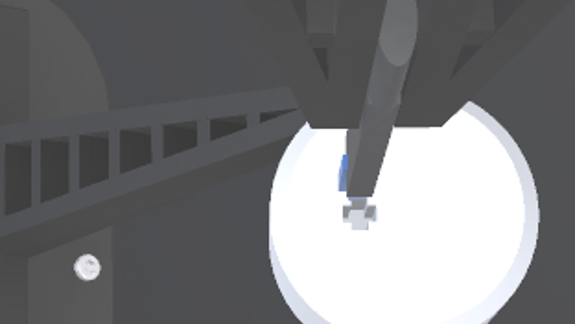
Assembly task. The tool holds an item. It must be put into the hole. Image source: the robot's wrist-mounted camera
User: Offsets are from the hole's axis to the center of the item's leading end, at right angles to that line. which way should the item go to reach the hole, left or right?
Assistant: right
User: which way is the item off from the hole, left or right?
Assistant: left
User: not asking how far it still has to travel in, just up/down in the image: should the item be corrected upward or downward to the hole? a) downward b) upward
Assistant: b
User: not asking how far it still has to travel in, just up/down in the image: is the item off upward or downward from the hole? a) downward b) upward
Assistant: a
